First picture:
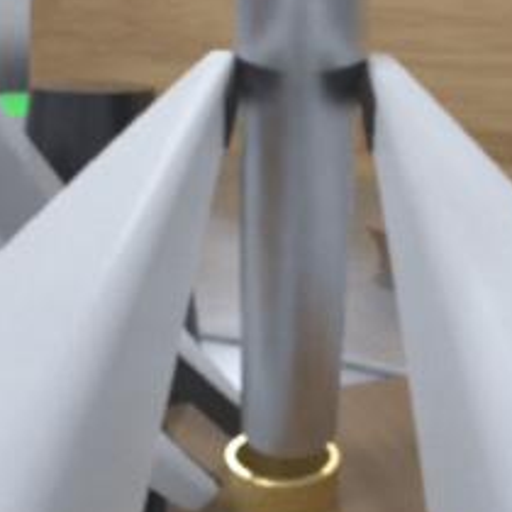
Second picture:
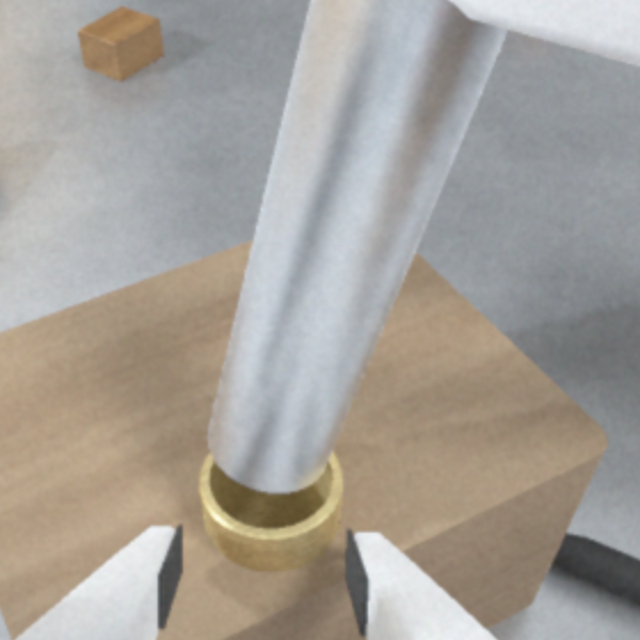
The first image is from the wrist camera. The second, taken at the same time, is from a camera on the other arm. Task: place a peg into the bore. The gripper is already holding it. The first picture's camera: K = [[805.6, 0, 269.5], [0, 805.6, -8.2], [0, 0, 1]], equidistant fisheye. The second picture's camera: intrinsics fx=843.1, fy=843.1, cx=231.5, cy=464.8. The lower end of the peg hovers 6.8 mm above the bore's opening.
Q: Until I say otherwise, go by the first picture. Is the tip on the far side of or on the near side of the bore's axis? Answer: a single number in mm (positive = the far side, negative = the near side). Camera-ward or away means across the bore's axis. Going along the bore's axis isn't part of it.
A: 0

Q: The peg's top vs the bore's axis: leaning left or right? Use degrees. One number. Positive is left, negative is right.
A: 0

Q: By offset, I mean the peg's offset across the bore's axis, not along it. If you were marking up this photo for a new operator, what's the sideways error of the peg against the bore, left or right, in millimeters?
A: Right, 1 mm

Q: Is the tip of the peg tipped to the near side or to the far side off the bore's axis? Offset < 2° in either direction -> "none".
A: Far side
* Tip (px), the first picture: [289, 425]
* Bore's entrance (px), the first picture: [282, 454]
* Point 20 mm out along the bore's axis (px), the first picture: [284, 366]
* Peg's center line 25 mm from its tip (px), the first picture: [292, 324]
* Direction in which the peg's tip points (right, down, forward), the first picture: [-0.01, 0.98, 0.20]
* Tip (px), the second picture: [268, 444]
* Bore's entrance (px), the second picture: [270, 477]
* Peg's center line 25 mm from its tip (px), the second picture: [309, 315]
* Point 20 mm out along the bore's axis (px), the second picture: [268, 389]
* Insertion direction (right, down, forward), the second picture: [0.05, 0.61, 0.79]
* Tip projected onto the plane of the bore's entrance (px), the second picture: [269, 471]
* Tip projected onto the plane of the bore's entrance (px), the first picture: [288, 454]
